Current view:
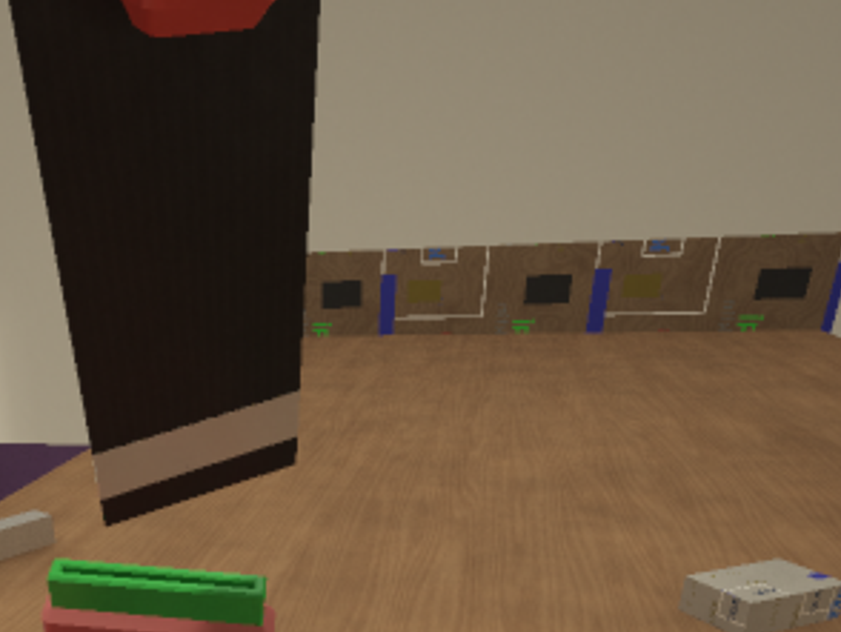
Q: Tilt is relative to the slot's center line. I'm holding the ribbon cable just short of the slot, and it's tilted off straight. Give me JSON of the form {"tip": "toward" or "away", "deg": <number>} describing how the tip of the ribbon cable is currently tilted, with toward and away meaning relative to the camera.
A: {"tip": "away", "deg": 6.1}
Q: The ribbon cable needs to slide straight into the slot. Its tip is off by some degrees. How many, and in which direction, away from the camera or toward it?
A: 6.1 degrees, away from the camera.
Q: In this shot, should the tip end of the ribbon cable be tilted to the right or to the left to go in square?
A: It should be tilted to the left.
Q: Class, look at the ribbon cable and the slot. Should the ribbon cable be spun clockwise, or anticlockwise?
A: clockwise
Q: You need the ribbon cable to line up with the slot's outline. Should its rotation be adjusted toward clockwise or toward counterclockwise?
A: It should be adjusted toward clockwise.
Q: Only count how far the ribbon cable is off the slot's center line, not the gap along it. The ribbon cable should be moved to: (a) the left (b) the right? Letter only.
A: a
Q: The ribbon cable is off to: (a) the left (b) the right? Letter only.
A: b
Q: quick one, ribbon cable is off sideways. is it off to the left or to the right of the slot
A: to the right
